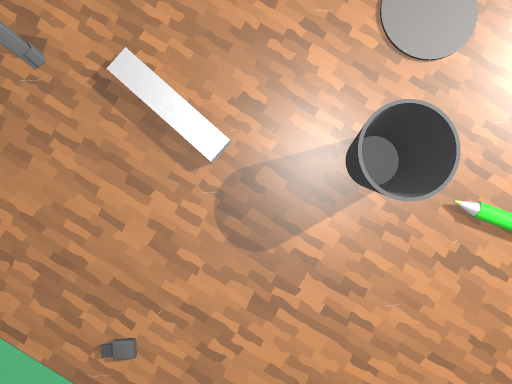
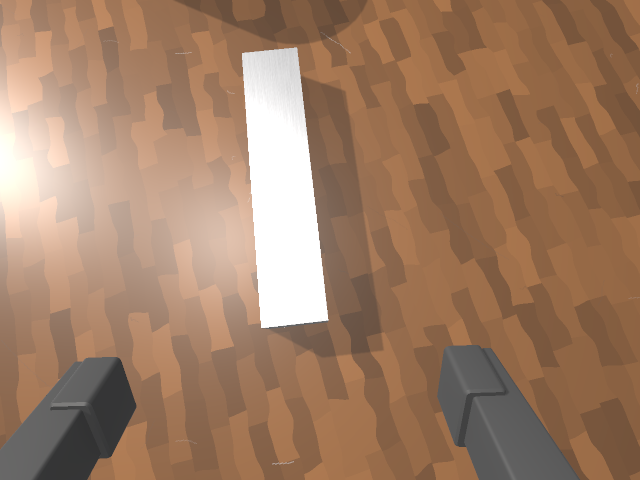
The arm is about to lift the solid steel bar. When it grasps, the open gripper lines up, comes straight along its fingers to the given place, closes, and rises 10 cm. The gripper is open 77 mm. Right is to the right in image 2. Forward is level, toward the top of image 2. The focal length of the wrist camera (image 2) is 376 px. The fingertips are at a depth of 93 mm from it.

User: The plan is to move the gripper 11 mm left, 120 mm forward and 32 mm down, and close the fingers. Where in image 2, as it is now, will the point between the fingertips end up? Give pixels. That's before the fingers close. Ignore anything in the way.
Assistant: (273, 58)

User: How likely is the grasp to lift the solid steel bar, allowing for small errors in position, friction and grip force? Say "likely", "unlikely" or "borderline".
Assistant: unlikely
